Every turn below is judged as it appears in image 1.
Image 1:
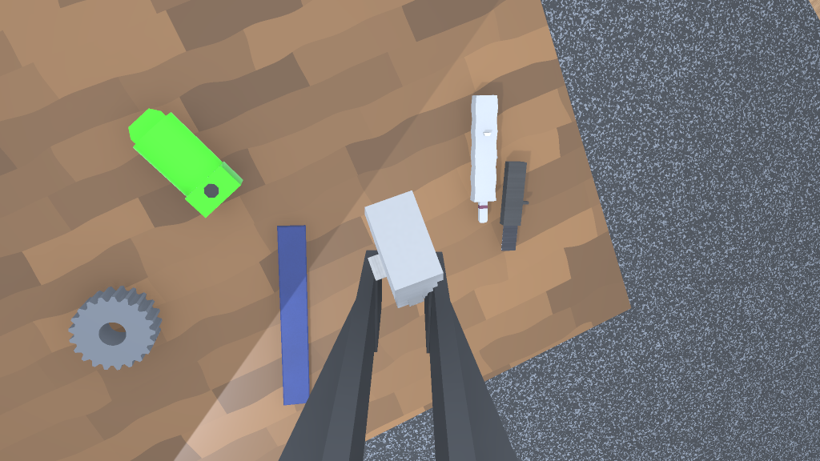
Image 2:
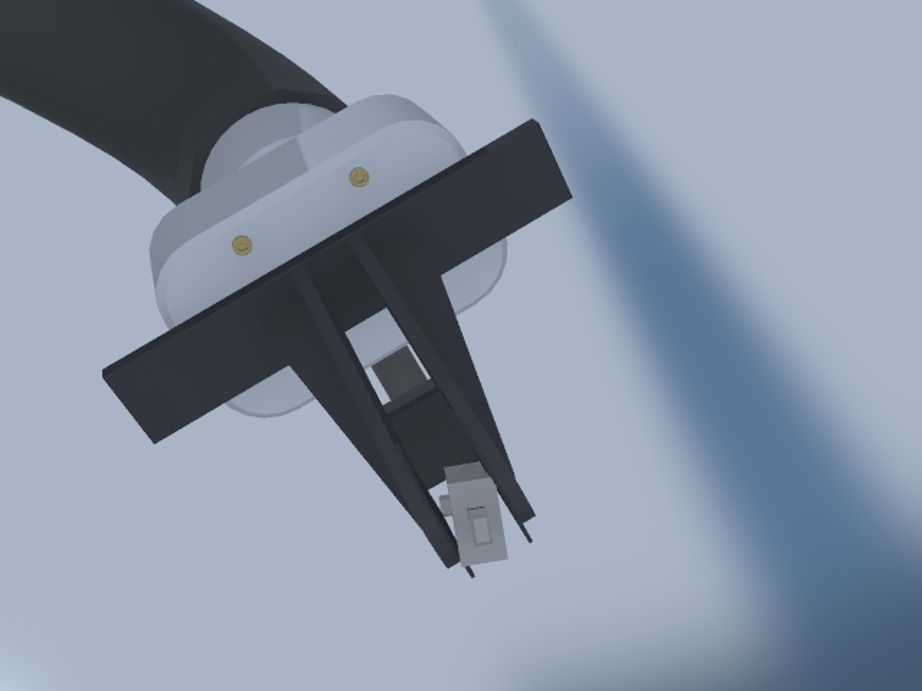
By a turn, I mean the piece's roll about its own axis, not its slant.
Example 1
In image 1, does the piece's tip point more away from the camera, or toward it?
Away
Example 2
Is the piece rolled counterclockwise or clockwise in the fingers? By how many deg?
21° counterclockwise
